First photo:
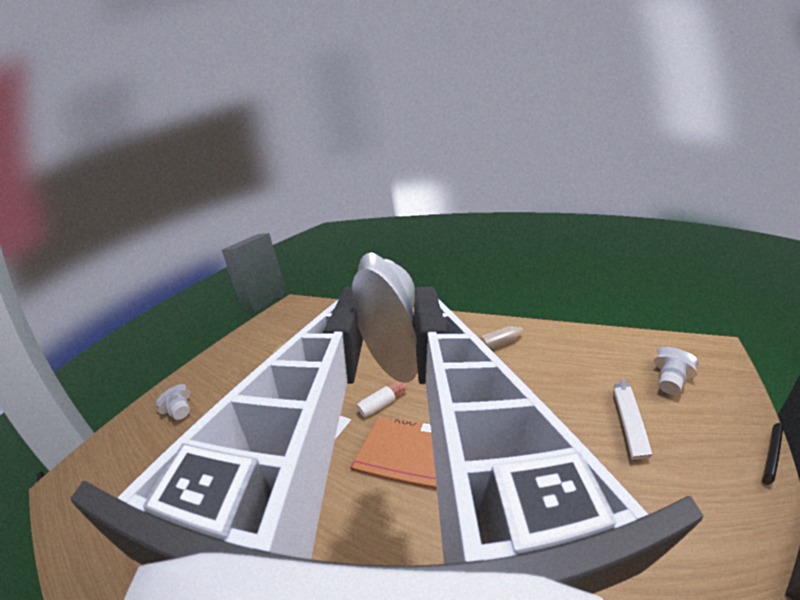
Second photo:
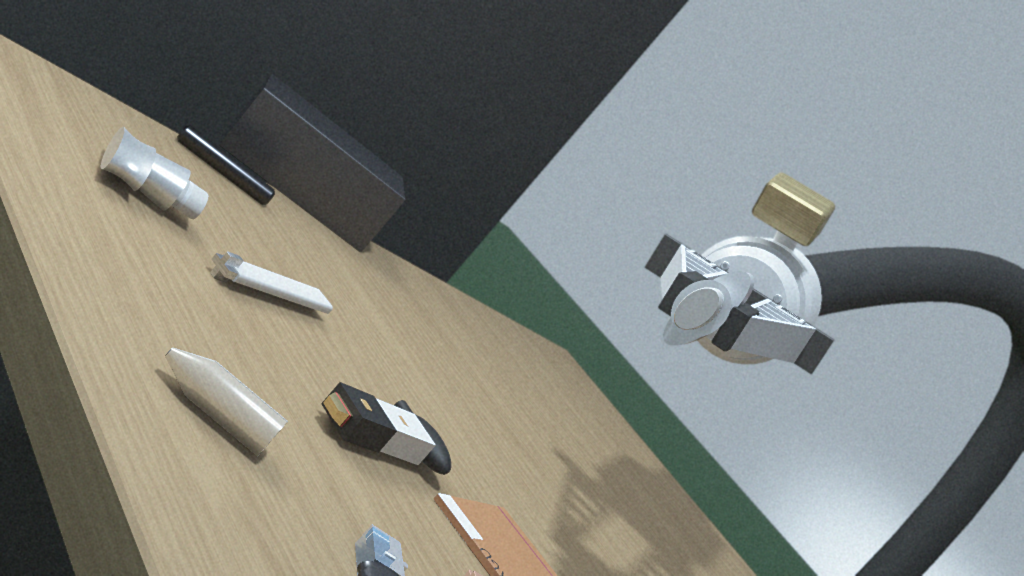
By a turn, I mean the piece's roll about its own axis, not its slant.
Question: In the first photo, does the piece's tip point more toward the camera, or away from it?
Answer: away
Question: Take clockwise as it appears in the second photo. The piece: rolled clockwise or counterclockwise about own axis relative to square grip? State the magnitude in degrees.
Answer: 18° clockwise
